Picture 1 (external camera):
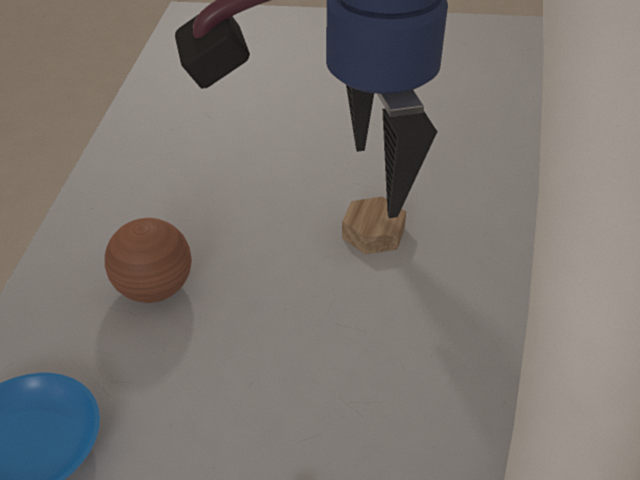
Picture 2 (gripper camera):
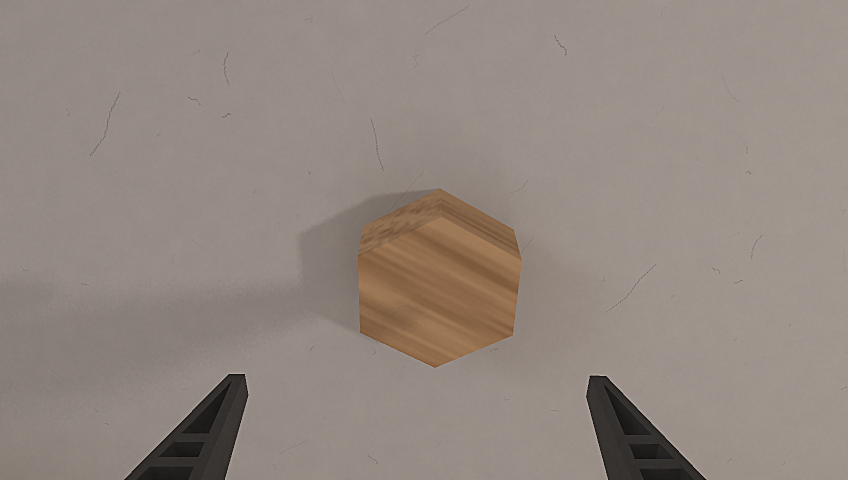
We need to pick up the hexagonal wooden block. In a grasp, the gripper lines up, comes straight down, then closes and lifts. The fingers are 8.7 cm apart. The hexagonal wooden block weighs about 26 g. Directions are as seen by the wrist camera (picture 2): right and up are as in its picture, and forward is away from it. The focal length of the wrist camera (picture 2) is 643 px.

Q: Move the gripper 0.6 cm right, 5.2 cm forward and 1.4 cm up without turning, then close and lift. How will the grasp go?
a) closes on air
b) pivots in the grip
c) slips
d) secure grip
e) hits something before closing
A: d
